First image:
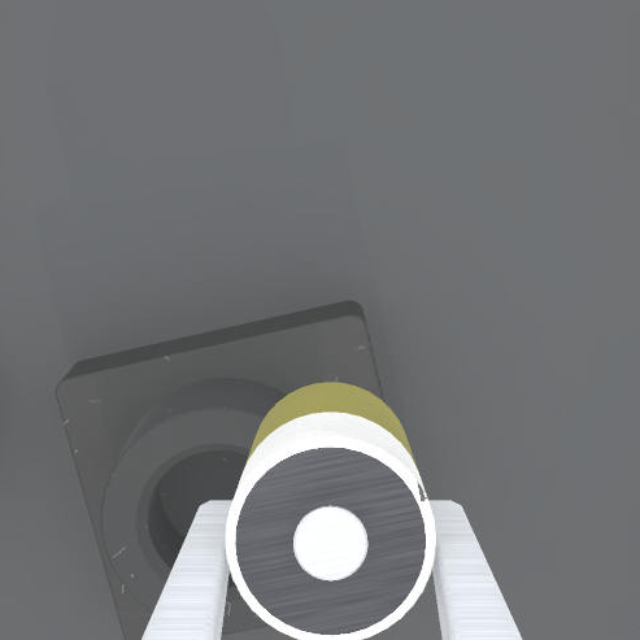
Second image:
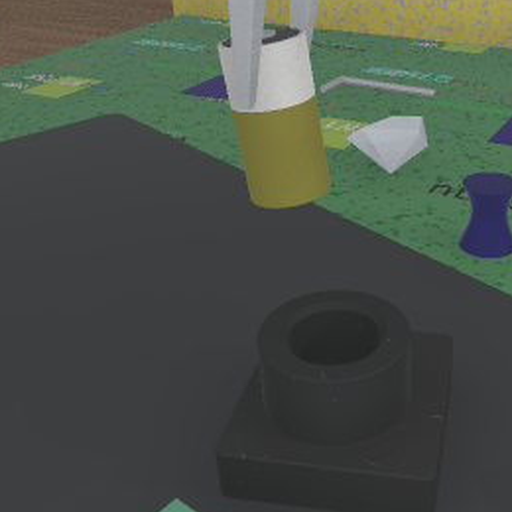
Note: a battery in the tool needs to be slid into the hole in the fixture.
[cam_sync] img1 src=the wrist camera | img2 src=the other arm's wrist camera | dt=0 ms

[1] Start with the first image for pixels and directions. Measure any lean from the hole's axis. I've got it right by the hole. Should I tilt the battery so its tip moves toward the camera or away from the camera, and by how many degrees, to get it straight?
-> Tip toward the camera, 7°
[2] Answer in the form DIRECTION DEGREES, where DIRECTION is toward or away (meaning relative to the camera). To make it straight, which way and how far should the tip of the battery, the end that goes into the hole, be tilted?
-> toward 7
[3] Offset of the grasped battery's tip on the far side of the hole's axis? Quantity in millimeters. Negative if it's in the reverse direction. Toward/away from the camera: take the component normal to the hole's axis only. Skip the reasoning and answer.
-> -26.8
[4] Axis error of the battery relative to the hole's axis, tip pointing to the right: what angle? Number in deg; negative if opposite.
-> 1
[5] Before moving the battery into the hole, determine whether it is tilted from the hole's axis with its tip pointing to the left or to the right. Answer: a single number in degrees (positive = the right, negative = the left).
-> 1
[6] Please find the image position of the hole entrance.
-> (219, 523)
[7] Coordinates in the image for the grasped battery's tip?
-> (330, 460)
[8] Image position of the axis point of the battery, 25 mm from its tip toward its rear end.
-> (330, 495)
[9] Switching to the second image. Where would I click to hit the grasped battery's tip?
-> (291, 191)
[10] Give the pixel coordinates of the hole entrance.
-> (334, 331)
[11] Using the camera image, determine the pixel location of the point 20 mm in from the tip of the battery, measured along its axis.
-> (279, 133)
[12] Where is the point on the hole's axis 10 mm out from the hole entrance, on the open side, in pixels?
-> (332, 303)
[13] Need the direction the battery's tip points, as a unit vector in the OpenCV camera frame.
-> [0.13, 0.91, 0.39]
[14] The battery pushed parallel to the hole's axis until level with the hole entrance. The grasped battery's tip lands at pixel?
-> (297, 280)
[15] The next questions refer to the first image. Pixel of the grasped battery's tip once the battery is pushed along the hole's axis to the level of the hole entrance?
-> (330, 404)
